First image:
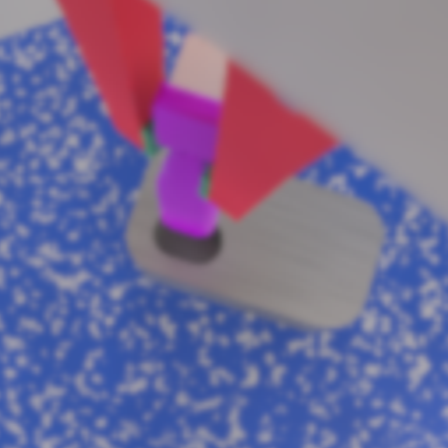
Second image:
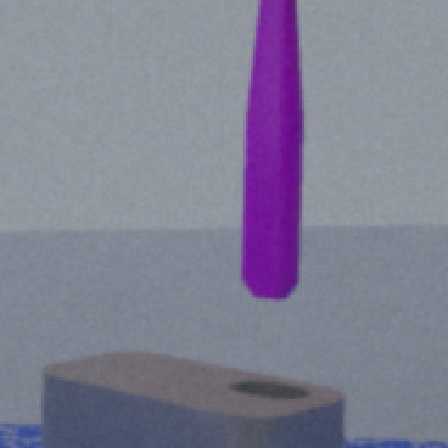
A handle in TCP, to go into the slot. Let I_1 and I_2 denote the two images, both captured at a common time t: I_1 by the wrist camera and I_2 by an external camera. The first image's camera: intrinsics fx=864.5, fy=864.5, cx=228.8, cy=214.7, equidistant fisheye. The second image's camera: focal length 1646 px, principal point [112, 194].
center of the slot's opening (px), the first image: [188, 237]
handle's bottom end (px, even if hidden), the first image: [188, 218]
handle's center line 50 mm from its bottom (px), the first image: [189, 183]
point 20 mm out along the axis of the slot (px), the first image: [188, 227]
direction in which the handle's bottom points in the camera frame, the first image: [-0.05, 0.16, 0.99]
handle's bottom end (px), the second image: [269, 297]
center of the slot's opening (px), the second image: [269, 390]
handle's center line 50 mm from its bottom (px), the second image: [275, 87]
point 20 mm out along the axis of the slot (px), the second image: [271, 308]
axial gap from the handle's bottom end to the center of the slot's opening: 23.0 mm
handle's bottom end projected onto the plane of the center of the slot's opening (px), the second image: [266, 391]
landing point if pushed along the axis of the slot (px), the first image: [187, 230]
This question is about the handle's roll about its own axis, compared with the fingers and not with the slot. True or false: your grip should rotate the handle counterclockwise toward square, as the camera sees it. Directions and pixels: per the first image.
False
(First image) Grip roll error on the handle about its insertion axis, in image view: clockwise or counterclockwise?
counterclockwise
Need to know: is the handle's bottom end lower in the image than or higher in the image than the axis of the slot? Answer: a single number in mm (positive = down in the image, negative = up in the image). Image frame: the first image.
-2.1
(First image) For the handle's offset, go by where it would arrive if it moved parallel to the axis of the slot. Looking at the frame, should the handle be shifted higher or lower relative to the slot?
Lower
